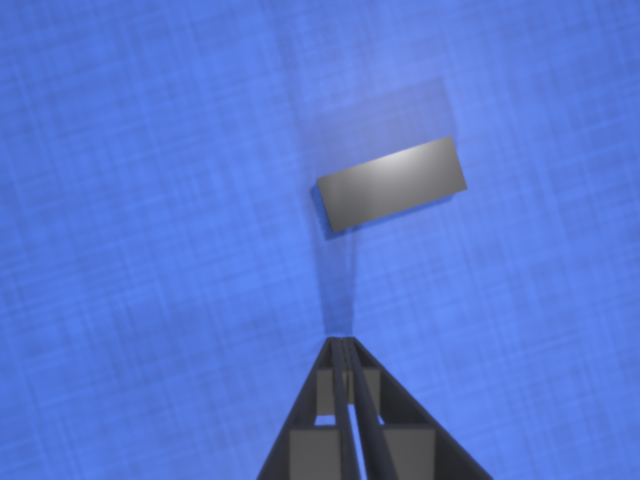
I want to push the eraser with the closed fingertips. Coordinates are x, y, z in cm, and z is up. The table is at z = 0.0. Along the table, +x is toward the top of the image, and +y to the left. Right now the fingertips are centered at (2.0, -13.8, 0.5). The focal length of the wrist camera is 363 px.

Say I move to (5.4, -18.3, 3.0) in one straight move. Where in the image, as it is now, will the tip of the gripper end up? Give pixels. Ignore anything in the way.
(489, 266)

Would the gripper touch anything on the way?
No.

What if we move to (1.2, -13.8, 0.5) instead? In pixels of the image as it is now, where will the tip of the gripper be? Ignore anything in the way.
(340, 372)
